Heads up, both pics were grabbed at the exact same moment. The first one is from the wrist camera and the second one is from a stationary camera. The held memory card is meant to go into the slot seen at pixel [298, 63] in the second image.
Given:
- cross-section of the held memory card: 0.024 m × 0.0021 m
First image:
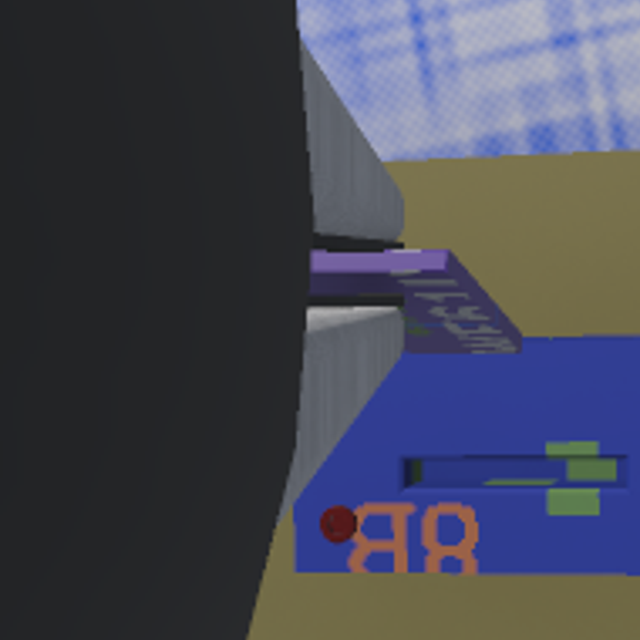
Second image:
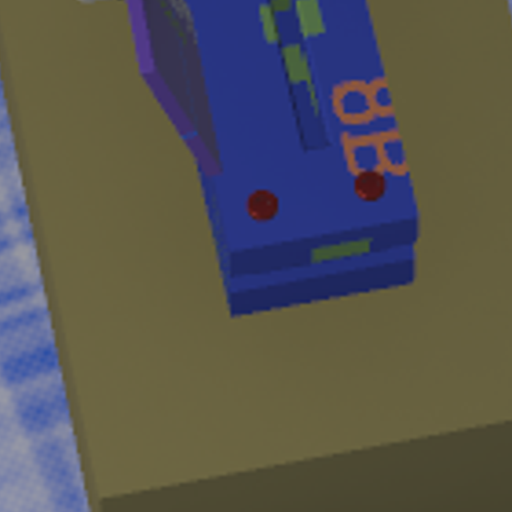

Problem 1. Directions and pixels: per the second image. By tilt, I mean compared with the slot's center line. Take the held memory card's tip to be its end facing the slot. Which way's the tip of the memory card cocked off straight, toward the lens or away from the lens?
Away
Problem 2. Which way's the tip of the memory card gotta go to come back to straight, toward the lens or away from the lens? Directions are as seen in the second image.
Toward
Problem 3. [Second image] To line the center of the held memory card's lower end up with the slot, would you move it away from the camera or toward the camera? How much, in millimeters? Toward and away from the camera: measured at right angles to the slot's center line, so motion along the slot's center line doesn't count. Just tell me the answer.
Away, 10.9 mm
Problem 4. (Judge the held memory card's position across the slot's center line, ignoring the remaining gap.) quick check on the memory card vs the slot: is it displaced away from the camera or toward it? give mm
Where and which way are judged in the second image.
toward the camera, 10.9 mm
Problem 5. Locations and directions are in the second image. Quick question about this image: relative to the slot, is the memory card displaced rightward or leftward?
It's displaced leftward.
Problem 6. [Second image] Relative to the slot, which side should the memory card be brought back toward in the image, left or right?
Right
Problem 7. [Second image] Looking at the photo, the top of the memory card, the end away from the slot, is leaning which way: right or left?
left
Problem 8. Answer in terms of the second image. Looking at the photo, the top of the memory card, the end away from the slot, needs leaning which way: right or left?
right
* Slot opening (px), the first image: x=512, y=474
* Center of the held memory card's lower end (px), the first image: x=409, y=343
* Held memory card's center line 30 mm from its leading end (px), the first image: x=319, y=267
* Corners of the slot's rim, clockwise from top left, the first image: x=403, y=460, x=624, y=459, x=625, y=488, x=403, y=488
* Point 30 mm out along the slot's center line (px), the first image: x=443, y=510
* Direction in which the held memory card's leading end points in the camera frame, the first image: [0.20, 0.26, 0.94]
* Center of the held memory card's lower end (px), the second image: x=199, y=94
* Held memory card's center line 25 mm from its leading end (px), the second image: x=147, y=11
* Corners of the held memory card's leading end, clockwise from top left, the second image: x=176, y=17, x=191, y=12, x=223, y=173, x=207, y=177
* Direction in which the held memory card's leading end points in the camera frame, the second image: [0.22, 0.33, 0.92]
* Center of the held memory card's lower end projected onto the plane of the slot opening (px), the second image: x=200, y=135
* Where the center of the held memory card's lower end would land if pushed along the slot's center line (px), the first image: x=438, y=340
